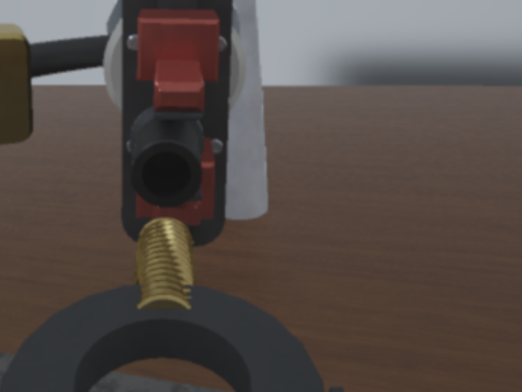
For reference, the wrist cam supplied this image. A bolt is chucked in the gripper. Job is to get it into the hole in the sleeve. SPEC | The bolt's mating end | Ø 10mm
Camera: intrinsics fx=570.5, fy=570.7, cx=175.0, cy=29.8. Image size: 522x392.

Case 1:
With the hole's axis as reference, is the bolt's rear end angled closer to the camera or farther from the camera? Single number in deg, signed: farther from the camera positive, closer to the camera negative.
0
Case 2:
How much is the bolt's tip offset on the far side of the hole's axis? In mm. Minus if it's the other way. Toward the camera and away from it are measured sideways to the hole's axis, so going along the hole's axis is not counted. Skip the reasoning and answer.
3.7
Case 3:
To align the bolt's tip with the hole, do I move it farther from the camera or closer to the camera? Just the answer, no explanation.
closer
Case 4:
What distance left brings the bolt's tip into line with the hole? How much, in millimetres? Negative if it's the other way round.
-0.1
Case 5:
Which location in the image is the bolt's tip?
(165, 241)
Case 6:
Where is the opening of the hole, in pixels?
(166, 174)
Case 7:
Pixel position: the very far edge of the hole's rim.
(166, 197)
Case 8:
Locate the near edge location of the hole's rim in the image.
(166, 151)
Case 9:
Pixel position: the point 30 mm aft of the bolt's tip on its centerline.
(163, 366)
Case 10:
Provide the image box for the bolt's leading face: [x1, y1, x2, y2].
[138, 217, 191, 266]
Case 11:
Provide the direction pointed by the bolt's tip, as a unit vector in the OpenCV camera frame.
[-0.01, -0.17, 0.99]
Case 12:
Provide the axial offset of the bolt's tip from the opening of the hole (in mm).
20.7 mm
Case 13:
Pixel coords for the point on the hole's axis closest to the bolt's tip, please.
(165, 222)
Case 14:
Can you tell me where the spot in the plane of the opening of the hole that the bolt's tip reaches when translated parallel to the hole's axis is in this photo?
(165, 191)
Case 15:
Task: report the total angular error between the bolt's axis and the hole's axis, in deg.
0 degrees
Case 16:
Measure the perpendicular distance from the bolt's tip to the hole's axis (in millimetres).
3.7 mm
